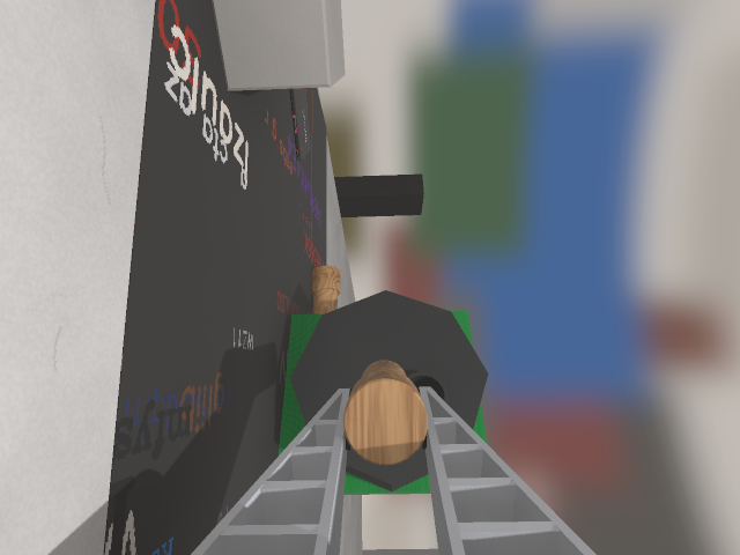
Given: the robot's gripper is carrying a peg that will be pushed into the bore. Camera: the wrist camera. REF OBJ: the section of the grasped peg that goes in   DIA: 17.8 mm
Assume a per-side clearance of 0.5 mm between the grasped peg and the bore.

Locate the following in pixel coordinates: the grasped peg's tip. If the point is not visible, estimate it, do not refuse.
x=384, y=382

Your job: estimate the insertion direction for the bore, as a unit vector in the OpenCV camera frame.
[0.04, 0.53, 0.85]

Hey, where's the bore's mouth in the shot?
x=423, y=395

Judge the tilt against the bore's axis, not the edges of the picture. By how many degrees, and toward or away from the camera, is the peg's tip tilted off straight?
28 degrees, away from the camera.

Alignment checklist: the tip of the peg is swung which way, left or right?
left

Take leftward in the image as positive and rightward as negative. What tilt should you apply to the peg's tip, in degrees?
-4°

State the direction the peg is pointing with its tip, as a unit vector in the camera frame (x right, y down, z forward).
[0.03, 0.07, 1.00]

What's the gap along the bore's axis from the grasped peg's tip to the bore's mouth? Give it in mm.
29 mm

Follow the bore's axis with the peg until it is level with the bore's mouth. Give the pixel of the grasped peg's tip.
x=384, y=403

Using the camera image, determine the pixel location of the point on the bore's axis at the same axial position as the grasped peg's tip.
x=428, y=373

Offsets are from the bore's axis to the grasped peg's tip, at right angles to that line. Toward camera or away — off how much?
6 mm toward the camera.

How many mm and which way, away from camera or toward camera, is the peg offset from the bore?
6 mm toward the camera.
